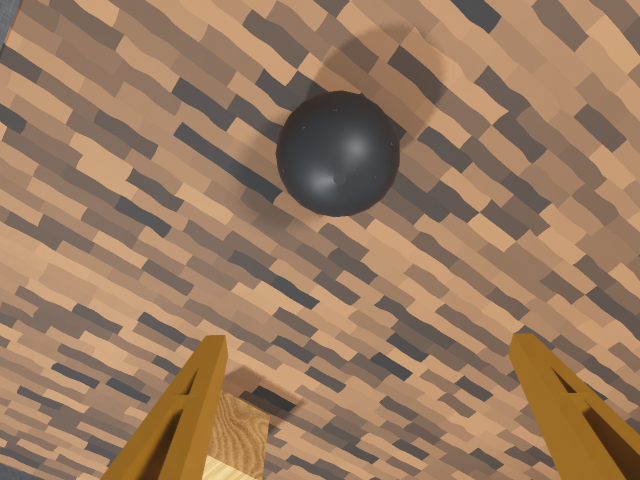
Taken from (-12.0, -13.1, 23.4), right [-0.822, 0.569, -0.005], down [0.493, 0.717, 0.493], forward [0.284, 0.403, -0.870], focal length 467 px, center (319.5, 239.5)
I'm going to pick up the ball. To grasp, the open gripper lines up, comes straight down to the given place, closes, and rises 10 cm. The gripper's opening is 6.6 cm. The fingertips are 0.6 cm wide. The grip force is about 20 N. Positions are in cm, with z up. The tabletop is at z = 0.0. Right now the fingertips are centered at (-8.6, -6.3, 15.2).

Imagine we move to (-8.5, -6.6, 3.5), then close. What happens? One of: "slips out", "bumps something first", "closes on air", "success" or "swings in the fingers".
success

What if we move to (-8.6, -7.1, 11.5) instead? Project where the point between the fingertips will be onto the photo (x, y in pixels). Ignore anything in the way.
(343, 242)

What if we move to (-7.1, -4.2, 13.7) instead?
(359, 378)

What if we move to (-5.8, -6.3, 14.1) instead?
(275, 364)

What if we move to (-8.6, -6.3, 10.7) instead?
(356, 248)

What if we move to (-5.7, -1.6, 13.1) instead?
(363, 428)

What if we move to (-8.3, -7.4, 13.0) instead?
(328, 269)
